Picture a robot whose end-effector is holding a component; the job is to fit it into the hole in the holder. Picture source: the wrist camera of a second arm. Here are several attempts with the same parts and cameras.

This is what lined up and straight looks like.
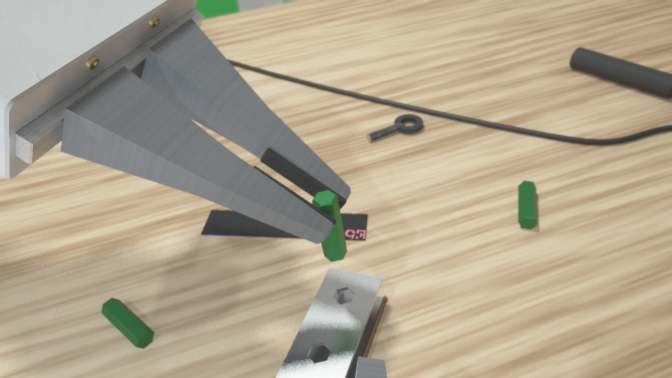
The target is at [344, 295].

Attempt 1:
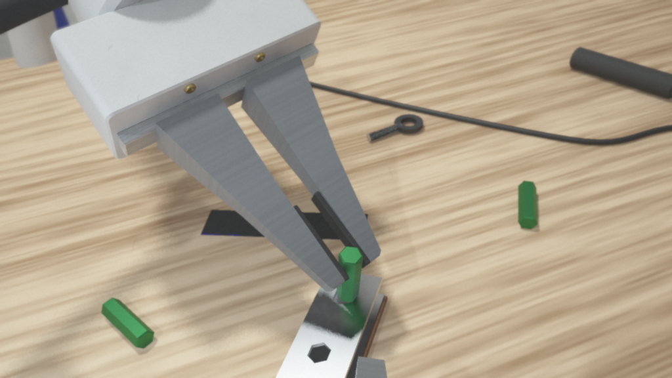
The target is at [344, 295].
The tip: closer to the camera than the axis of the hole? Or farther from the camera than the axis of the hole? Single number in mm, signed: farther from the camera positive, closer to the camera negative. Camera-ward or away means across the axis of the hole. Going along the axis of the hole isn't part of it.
-0.3

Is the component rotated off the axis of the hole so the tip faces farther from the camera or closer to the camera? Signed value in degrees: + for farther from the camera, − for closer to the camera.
12

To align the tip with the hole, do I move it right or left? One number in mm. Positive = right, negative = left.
-1.7
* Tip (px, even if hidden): [347, 293]
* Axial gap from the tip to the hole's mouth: 1.1 mm

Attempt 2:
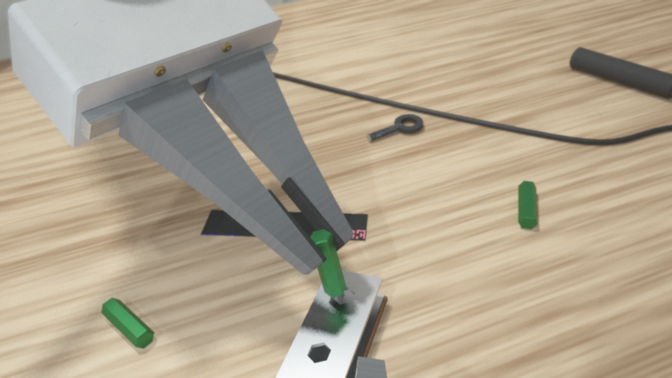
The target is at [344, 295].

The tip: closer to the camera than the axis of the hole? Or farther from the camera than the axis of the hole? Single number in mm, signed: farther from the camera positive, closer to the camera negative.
-0.5

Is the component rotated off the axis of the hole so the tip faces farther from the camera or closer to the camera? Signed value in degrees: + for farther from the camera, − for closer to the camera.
-7

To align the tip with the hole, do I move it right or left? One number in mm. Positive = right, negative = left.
3.1
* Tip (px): [335, 290]
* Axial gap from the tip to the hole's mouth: 5.1 mm

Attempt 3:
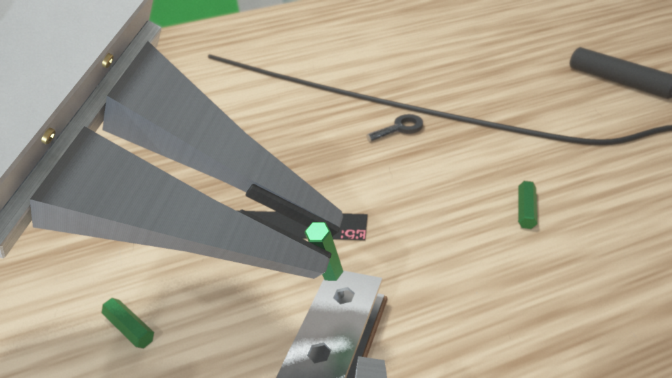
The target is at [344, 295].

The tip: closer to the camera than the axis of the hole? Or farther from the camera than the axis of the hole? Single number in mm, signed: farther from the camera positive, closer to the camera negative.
-5.3

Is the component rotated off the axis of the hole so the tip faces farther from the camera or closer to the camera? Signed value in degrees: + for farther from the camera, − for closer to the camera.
13

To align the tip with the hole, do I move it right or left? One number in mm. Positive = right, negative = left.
3.0
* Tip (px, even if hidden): [332, 272]
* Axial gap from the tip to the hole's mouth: 22.5 mm

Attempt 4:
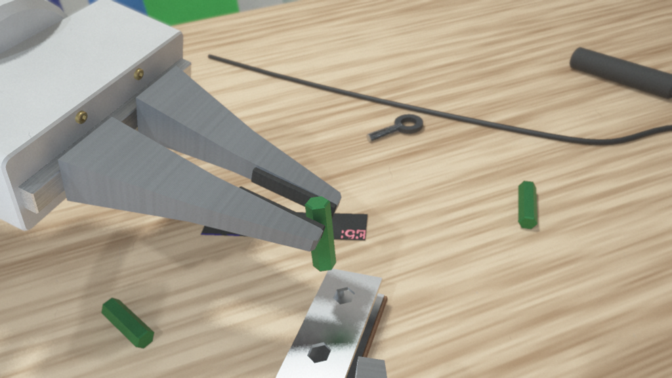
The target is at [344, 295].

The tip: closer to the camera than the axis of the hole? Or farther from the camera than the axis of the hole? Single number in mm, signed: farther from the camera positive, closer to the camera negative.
-1.3

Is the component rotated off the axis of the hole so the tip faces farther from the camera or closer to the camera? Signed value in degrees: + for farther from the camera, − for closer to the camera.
-8

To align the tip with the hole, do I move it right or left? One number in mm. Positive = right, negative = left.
5.5
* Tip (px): [324, 265]
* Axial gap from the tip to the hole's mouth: 23.1 mm

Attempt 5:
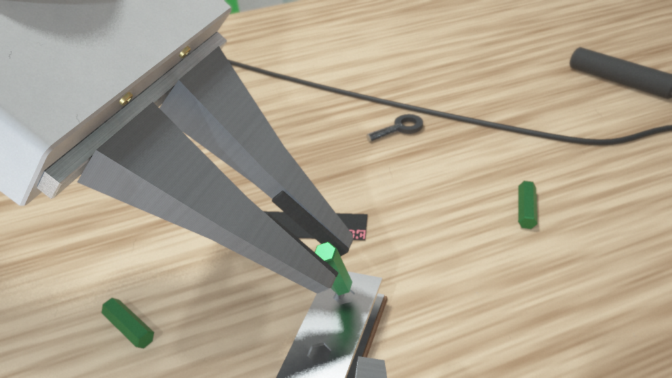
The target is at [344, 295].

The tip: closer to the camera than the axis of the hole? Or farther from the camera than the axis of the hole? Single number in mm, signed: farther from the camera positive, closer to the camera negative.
0.0

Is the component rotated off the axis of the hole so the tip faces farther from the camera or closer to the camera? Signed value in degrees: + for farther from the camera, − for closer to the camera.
14

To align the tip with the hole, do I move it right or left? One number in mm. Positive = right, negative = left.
0.0
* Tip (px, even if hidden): [342, 285]
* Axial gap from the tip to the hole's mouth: 6.7 mm

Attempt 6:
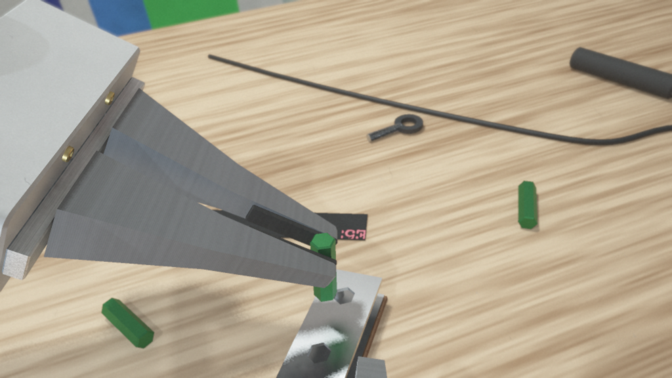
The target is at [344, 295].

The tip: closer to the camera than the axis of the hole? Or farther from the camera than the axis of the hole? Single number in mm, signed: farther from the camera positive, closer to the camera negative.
-7.6

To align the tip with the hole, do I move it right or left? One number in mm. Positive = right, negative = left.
7.7
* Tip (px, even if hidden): [325, 294]
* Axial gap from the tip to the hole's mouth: 12.6 mm

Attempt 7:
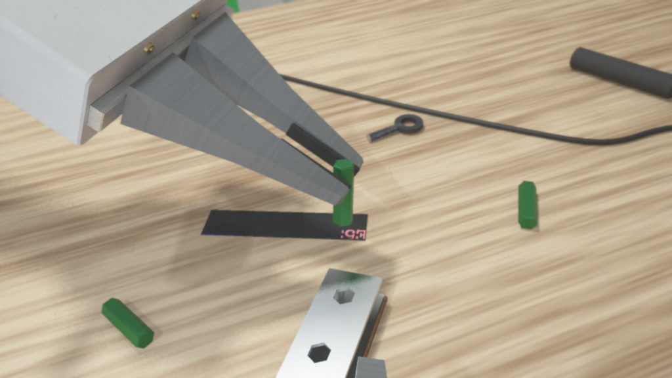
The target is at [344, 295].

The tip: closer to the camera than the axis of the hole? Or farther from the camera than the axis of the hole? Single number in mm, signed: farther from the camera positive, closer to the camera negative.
30.2

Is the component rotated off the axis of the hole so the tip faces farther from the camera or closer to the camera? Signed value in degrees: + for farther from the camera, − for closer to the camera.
-6

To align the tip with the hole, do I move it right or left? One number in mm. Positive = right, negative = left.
-5.8
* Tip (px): [342, 221]
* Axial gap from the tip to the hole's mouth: 17.0 mm
